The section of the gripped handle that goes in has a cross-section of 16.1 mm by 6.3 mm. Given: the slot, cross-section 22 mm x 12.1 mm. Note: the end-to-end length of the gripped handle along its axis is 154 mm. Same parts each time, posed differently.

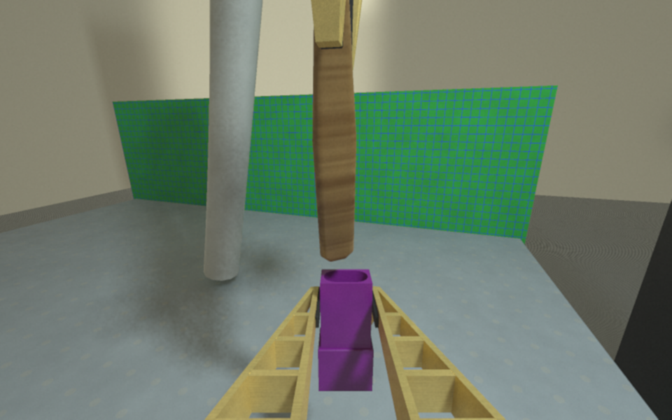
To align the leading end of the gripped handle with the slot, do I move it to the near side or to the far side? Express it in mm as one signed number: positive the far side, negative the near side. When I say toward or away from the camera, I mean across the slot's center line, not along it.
+4.7
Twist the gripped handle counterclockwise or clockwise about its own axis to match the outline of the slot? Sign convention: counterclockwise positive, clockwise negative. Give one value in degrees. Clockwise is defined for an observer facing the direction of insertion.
-16.2
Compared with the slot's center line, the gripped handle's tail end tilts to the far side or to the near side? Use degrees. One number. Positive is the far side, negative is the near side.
-20.9

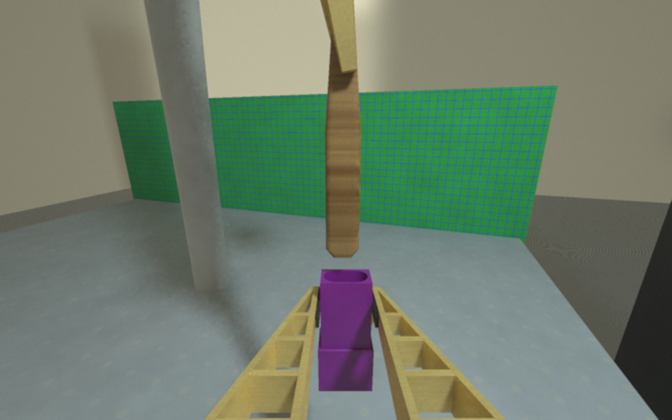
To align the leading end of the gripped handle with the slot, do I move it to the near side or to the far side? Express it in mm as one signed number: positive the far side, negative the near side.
-0.5
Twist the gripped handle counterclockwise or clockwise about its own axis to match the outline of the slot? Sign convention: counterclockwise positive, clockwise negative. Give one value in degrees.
0.0
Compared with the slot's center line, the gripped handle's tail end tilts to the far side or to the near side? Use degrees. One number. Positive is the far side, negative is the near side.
-0.1

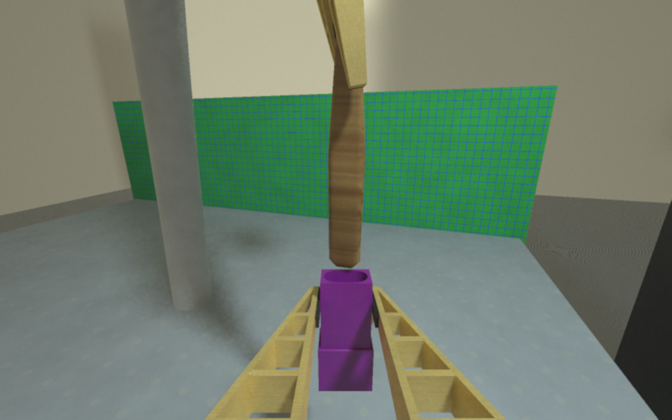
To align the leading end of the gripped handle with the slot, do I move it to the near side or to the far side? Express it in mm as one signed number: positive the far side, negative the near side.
-6.1
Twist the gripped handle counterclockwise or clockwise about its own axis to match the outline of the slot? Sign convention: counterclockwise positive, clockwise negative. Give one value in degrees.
+11.9
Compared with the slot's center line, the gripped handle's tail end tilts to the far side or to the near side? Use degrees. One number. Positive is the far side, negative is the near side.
-12.0
